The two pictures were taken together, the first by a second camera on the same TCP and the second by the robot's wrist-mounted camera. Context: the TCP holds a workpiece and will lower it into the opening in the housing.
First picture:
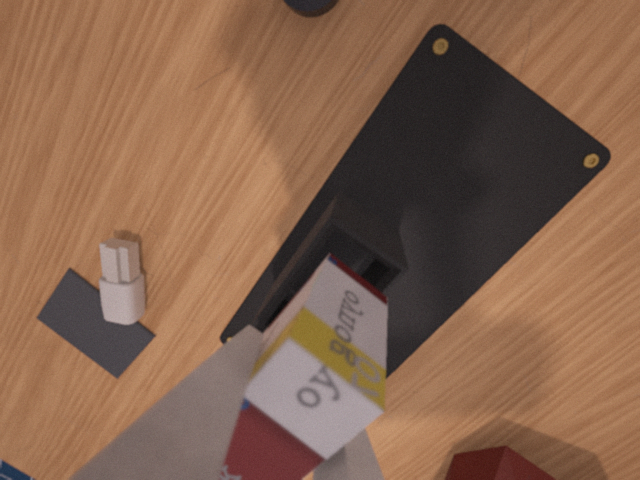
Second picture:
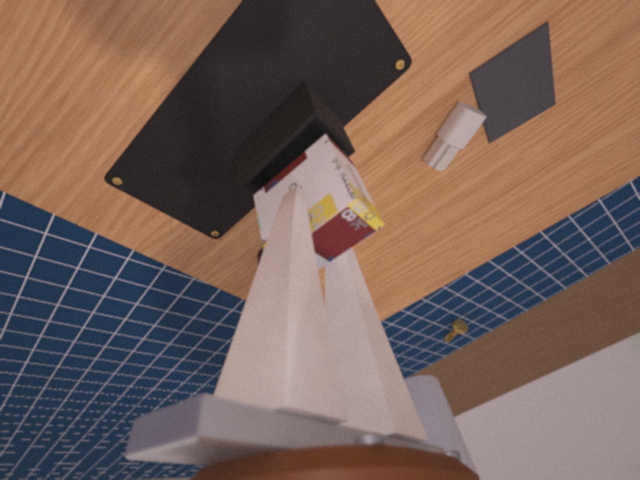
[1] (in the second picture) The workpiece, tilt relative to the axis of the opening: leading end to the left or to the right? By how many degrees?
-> Left, 3 degrees
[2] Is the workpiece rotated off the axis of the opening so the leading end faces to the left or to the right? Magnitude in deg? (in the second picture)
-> Left, 3 degrees
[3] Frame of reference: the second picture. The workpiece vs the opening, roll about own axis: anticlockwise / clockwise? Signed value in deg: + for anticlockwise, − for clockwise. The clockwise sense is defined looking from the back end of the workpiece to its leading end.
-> -2
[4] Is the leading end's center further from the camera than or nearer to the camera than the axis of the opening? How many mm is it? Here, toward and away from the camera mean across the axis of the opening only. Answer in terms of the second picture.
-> Nearer, 1.1 mm
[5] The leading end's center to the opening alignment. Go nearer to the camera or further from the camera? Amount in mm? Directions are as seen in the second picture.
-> Further, 1.1 mm
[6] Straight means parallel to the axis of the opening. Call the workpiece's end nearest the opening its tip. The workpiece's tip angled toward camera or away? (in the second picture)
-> toward
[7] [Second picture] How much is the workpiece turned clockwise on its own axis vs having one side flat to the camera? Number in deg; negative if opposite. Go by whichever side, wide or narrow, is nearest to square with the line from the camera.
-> -26
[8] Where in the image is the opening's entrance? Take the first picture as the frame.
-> (322, 301)
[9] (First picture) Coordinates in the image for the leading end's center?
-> (314, 324)
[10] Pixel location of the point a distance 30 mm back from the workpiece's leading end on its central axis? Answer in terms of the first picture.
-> (280, 410)
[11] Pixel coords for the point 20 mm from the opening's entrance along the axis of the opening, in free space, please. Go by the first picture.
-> (312, 346)
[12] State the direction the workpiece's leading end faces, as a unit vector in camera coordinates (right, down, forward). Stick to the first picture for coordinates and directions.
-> [0.21, -0.30, 0.93]
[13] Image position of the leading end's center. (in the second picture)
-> (302, 178)
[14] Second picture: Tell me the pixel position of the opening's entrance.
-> (296, 169)
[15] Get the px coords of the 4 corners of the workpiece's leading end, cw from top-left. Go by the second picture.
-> (253, 195), (325, 133), (352, 160), (283, 215)
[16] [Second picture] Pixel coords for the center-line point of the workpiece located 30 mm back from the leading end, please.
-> (320, 231)
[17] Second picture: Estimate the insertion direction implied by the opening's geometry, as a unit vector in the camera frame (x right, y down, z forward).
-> [-0.18, -0.70, 0.69]
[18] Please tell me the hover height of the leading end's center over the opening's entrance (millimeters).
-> 8.8 mm
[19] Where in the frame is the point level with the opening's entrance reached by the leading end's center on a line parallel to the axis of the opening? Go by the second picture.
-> (299, 166)
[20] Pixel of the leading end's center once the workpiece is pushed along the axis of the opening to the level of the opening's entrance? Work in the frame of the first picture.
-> (319, 306)
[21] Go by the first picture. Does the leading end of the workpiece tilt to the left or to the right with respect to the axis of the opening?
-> Right
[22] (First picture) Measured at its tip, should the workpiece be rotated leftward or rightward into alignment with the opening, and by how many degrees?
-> Leftward, 4°
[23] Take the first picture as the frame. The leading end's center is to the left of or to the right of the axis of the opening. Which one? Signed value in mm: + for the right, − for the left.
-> -0.7
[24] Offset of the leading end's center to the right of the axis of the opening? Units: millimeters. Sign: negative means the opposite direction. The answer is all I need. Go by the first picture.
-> -0.7
